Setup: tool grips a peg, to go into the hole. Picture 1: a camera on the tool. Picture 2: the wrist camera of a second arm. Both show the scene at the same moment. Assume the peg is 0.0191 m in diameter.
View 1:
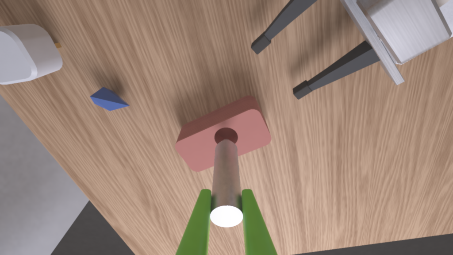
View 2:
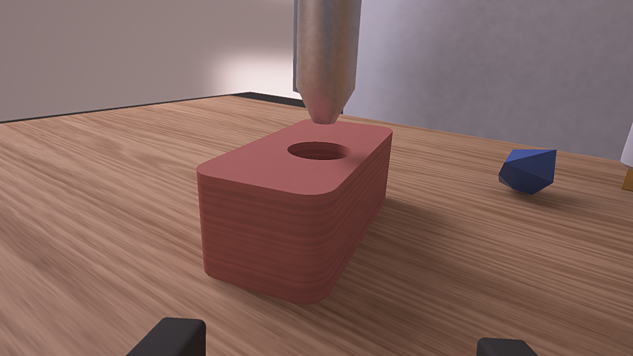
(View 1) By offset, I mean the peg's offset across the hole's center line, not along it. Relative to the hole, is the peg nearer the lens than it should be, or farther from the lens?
Nearer
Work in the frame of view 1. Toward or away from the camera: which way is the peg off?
Toward the camera
